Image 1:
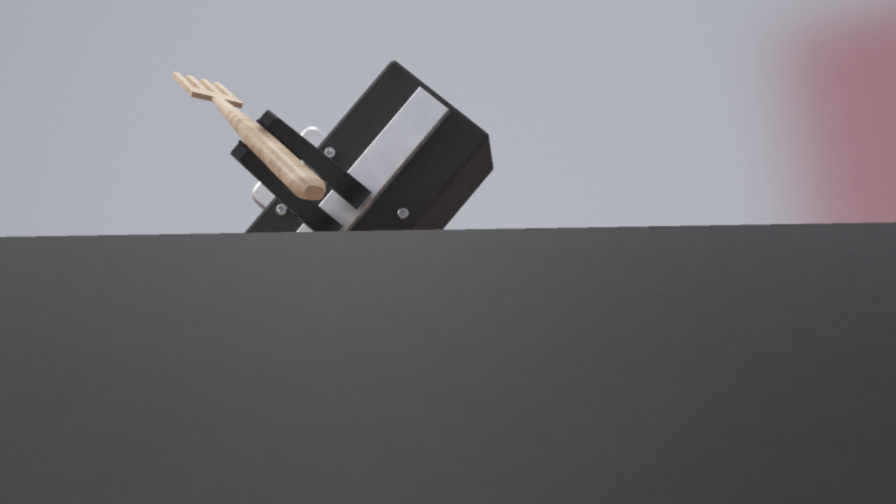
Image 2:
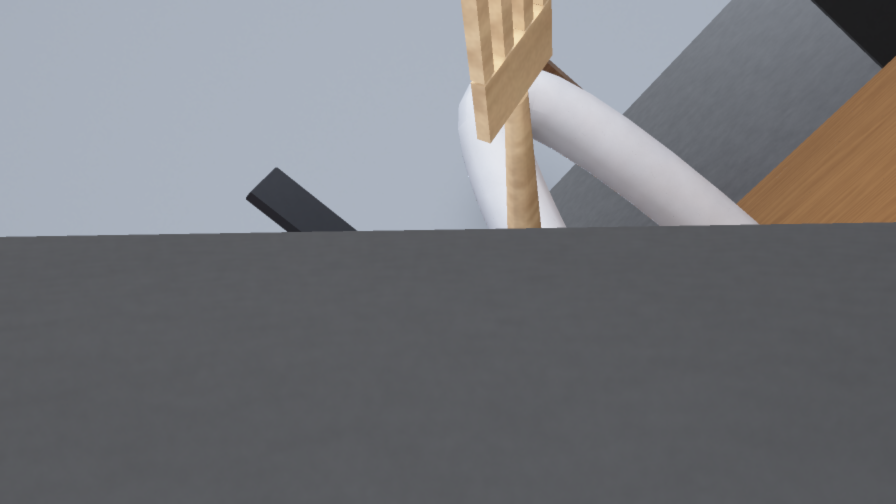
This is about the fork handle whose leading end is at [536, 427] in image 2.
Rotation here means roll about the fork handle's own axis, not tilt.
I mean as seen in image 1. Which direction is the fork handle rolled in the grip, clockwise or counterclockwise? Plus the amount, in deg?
Counterclockwise, 27.5°

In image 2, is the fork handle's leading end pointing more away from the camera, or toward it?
Away

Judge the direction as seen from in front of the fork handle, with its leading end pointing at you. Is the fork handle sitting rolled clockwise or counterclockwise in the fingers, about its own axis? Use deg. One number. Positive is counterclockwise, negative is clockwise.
27.5

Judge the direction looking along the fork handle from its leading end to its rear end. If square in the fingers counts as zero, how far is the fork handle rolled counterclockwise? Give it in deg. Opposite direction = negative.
27.5

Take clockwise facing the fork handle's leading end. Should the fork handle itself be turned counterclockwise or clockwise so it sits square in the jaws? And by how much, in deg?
Clockwise, 27.5°
